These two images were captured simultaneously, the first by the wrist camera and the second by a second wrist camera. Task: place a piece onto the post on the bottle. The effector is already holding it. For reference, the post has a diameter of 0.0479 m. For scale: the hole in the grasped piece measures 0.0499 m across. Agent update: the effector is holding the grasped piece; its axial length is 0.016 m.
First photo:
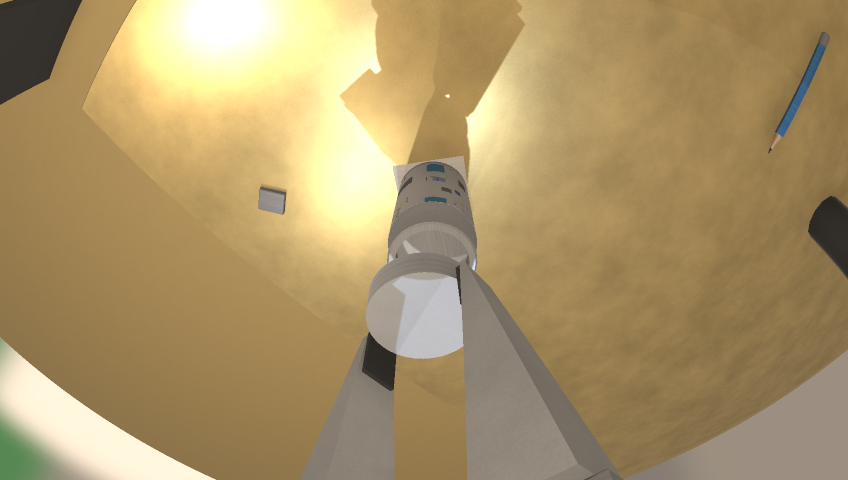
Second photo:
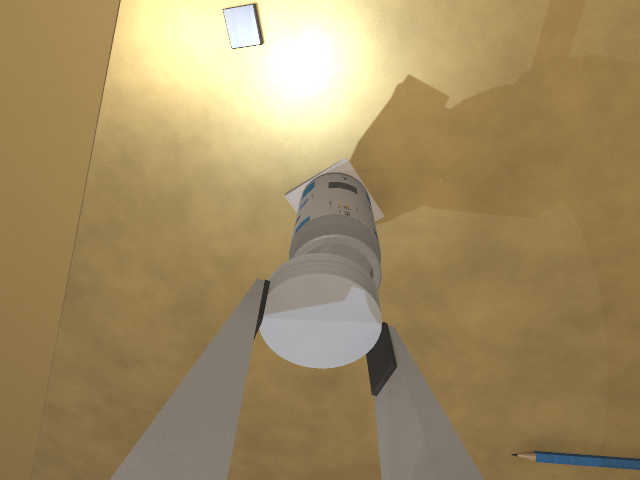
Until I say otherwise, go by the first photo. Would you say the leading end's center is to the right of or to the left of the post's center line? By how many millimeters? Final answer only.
Left, 4 mm

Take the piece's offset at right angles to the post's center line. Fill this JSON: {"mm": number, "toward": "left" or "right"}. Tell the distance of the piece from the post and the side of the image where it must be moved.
{"mm": 4, "toward": "right"}

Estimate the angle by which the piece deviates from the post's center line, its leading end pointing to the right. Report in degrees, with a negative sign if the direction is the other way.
-3

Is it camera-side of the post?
No.
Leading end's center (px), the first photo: x=423, y=298
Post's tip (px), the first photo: x=432, y=263
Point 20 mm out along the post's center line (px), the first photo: x=431, y=285
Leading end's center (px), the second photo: x=321, y=301
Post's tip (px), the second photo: x=334, y=277
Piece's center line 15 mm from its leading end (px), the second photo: x=319, y=323
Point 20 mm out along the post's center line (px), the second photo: x=334, y=300
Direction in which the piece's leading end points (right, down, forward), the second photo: [0.04, -0.50, 0.86]
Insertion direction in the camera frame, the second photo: [0.03, -0.44, 0.90]
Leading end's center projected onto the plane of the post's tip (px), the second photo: x=322, y=274
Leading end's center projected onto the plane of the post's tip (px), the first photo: x=424, y=271
